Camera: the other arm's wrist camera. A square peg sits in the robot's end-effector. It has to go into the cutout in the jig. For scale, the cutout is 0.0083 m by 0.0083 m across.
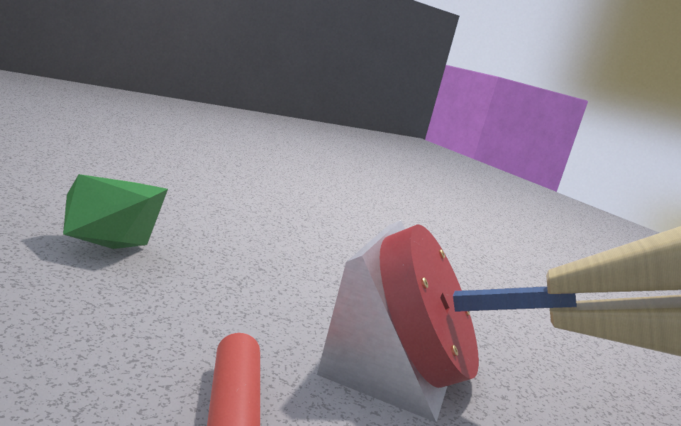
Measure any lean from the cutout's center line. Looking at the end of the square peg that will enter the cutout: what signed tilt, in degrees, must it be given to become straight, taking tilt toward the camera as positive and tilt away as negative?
-4°

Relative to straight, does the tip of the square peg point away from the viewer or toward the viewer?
toward

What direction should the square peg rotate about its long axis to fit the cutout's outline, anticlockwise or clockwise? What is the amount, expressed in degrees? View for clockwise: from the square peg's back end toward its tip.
Can't tell exactly from this view: somewhere between 15° clockwise and 14° anticlockwise. A closer look or another angle would help.

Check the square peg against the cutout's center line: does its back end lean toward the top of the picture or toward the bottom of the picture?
Down

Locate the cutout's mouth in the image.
x=444, y=302

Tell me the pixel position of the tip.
x=454, y=301

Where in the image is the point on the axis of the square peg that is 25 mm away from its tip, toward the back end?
x=509, y=298

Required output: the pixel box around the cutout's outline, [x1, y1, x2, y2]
[440, 292, 449, 313]

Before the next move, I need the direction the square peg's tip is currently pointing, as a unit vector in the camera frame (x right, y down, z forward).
[-0.94, 0.09, 0.32]

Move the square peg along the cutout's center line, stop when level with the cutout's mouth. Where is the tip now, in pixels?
x=445, y=304
